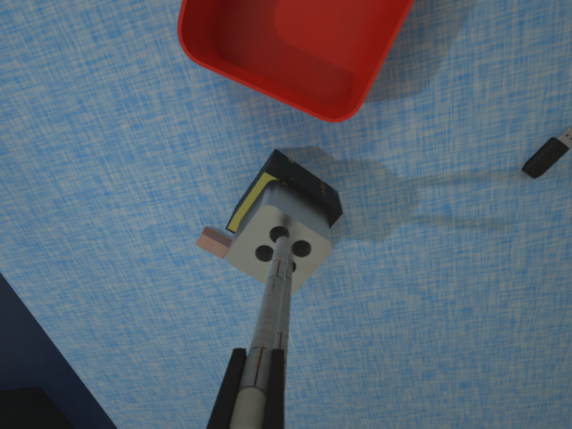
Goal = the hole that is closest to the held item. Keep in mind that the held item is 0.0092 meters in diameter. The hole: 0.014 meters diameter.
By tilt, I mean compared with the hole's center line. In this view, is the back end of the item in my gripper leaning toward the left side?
Yes
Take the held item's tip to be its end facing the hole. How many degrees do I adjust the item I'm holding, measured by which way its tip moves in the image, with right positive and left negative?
-2°
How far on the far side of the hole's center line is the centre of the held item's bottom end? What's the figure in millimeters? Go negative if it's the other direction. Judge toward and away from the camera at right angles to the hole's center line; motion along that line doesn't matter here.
-2.4
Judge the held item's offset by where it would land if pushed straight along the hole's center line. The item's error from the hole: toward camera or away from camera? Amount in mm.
Toward camera, 2.4 mm.
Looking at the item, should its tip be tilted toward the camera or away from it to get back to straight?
toward
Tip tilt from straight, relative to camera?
6° away from the camera.
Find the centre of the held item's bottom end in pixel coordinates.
x=284, y=235
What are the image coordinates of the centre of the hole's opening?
x=279, y=235
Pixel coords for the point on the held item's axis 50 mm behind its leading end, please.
x=277, y=274
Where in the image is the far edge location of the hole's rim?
x=278, y=243
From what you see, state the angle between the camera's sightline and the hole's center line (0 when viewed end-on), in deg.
30 degrees
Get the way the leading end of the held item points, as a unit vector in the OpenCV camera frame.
[0.08, -0.34, 0.94]
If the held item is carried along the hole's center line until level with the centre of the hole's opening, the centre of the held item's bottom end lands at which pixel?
x=285, y=232
